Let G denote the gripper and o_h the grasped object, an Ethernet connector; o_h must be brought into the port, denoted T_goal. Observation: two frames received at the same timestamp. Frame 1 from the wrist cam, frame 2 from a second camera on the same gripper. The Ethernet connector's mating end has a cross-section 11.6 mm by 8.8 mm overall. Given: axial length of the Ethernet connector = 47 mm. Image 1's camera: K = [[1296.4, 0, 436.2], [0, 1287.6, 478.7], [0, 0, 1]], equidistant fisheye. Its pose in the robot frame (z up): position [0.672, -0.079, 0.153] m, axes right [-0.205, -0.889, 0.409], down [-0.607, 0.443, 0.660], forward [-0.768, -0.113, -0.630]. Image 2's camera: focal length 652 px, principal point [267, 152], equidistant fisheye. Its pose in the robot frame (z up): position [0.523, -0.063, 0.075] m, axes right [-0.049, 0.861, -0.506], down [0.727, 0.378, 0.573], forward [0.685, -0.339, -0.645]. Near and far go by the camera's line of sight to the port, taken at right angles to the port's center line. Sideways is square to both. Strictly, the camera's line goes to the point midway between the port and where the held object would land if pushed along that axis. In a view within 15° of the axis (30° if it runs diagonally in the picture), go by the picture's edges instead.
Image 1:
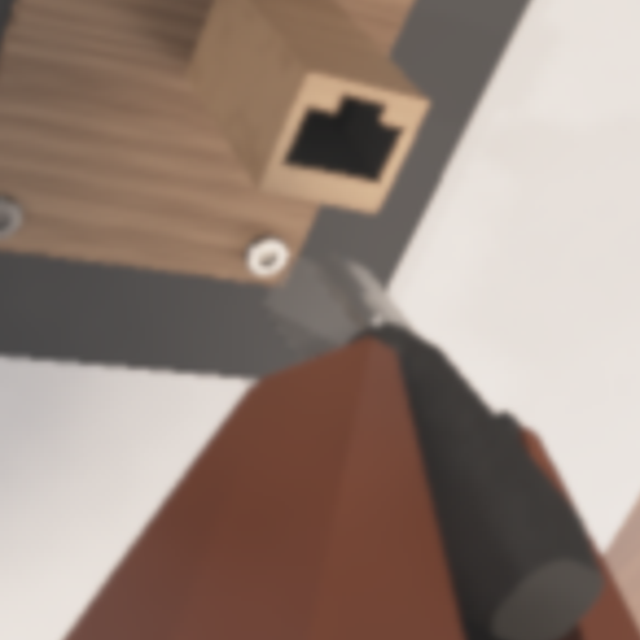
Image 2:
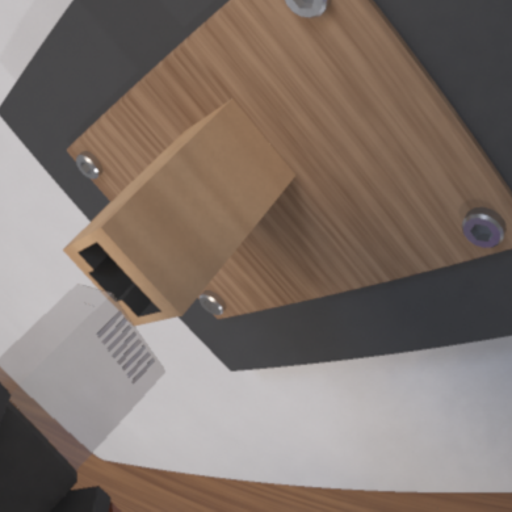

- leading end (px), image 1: [317, 299]
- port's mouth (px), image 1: [344, 145]
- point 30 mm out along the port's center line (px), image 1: [464, 303]
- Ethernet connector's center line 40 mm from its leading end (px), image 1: [506, 548]
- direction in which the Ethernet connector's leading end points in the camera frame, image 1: [-0.46, -0.62, 0.63]
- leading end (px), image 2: [122, 326]
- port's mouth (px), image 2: [118, 281]
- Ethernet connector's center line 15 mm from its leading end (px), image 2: [25, 426]
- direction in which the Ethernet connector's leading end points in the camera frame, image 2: [0.56, -0.56, 0.61]
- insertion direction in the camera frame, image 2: [0.51, -0.57, 0.64]
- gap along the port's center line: 9.3 mm
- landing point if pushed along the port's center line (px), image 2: [173, 269]
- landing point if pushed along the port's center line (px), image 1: [288, 252]

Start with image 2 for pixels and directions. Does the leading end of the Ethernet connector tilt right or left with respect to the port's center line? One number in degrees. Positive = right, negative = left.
3

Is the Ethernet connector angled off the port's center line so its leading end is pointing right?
yes

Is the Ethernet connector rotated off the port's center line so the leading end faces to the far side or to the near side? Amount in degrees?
near side, 2°

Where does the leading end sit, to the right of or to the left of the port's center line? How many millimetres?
right, 3.9 mm

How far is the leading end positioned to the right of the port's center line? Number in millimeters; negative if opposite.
3.9

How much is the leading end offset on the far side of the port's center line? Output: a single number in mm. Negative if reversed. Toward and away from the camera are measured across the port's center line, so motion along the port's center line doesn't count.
-13.4

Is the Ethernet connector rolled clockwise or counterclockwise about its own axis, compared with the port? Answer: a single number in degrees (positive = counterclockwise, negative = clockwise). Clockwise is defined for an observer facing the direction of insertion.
-20

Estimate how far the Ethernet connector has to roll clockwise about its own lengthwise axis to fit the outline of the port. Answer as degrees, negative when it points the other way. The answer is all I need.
-20

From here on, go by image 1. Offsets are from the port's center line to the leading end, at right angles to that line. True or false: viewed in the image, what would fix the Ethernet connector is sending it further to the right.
True
